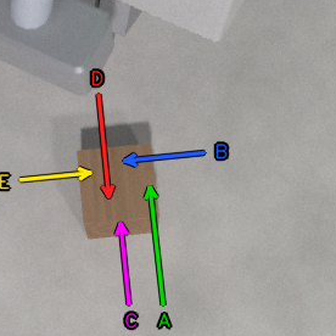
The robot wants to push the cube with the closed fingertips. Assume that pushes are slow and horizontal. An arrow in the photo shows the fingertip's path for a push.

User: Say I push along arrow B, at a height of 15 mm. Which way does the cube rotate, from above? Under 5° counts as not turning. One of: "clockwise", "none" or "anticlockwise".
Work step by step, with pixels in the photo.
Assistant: The push goes from (203, 152) to (125, 160).
In the photo, it goes mostly left.
The center of mass is at (118, 192).
The push's line passes above the center of mass.
Pushing left, above the center of mass, turns it counterclockwise.
Answer: anticlockwise
